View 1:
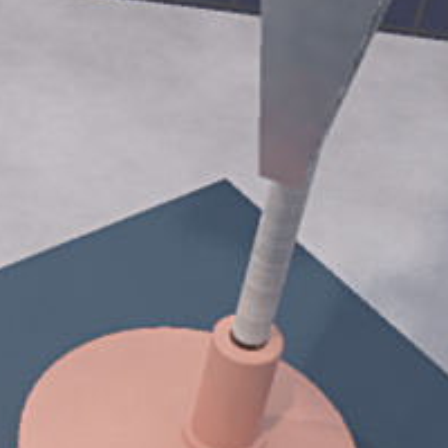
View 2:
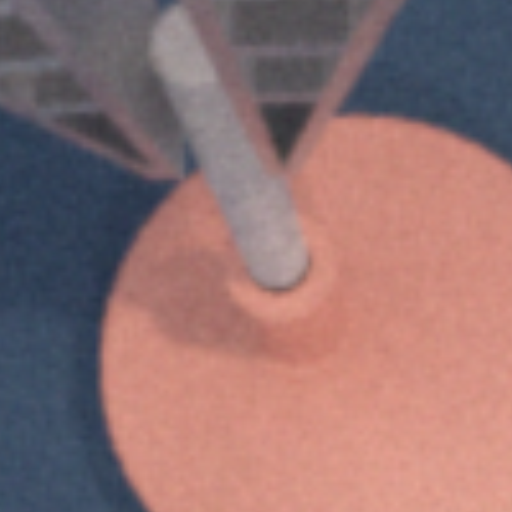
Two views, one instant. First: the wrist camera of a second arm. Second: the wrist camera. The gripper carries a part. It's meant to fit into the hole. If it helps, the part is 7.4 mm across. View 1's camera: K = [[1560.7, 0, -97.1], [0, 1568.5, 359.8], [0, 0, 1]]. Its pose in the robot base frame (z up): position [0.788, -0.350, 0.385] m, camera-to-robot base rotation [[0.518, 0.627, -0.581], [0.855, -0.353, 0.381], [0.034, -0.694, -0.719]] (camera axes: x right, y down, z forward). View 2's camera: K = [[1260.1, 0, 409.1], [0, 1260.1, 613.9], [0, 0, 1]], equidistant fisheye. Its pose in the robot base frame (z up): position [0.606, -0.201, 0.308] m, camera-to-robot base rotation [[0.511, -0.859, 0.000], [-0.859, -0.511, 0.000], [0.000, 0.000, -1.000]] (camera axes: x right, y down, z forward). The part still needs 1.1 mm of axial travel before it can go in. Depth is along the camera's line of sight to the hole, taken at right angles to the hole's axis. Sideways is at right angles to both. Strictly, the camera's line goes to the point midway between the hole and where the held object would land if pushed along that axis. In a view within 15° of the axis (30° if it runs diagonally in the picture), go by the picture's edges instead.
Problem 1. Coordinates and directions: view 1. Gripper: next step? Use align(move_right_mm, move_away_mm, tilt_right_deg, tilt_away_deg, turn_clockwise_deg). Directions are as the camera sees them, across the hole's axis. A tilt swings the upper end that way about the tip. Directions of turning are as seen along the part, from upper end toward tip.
align(-0.1, 0.0, 0, 0, 0)
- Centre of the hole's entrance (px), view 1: [248, 337]
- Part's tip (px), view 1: [249, 333]
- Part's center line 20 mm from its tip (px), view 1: [269, 261]
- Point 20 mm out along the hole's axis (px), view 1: [268, 265]
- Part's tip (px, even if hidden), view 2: [277, 259]
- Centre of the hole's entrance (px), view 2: [278, 262]
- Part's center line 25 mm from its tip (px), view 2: [252, 192]
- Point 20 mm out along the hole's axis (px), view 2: [259, 211]
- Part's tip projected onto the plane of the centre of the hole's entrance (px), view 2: [278, 262]
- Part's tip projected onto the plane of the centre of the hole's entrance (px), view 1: [248, 337]
